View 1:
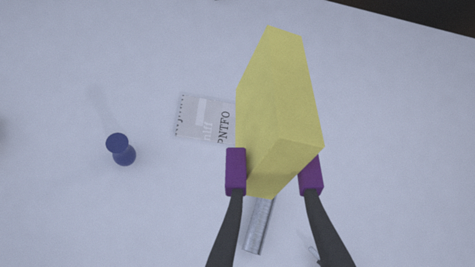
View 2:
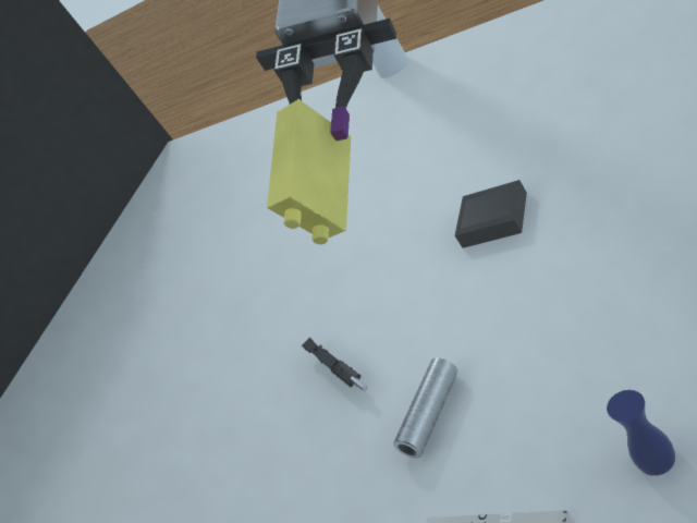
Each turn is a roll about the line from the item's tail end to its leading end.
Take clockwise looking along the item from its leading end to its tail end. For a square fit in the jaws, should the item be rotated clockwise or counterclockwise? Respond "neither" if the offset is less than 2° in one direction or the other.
Clockwise

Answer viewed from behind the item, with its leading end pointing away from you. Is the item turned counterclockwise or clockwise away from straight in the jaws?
Clockwise

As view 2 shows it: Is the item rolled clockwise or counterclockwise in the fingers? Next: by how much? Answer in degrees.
20° counterclockwise

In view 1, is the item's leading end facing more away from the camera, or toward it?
Away
